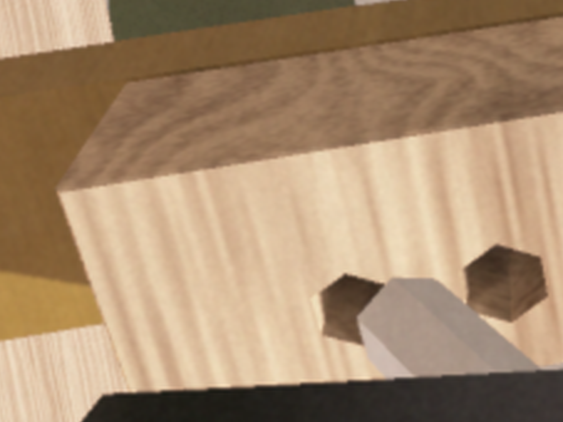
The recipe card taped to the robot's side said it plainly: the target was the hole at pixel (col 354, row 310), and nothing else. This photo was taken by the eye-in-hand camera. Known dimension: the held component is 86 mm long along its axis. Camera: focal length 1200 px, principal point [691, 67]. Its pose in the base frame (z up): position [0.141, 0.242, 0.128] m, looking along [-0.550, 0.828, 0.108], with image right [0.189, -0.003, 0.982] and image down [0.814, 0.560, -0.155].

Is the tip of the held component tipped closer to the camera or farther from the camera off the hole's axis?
Farther
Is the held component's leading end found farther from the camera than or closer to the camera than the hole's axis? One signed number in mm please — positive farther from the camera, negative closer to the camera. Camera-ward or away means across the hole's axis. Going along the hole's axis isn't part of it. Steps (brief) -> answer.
Tip at [401, 317], hole at [354, 310]
Gap along the axis ≈ 29.0 mm
Pushed straight in, it lands at [413, 200]
Its miss has a component of 115.4 px closer to the camera
Scale that way ≈ 6.02 px/mm
Offset = 115.4 / 6.02 = 19.2 mm
Answer: -19.2
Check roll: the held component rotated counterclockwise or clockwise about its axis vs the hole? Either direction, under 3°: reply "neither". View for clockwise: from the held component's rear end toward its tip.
neither
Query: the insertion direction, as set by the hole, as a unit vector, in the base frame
[-0.84, 0.54, 0.00]
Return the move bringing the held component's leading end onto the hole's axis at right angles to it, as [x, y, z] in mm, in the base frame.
[8.8, 13.8, -11.7]
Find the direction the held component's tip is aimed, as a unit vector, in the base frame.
[-0.74, 0.46, -0.49]
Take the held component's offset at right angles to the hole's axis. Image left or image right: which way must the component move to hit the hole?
Image left
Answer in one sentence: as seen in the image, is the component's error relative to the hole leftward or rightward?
Its error is rightward.
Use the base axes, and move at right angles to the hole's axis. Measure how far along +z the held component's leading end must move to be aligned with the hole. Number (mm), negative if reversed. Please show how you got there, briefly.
Move right ≈ -6.1 mm, along [0.17, 0.26, 0.95]
Move farther from the camera ≈ 19.2 mm, along [0.51, 0.80, -0.31]
z: -6.1 × 0.95 + 19.2 × -0.31 = -11.7 mm
Answer: -11.7
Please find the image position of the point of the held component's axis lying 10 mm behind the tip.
[440, 354]
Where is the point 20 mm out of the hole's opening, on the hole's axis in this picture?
[340, 396]
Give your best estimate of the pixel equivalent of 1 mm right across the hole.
7.0
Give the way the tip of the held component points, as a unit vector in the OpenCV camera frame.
[-0.62, -0.27, 0.74]
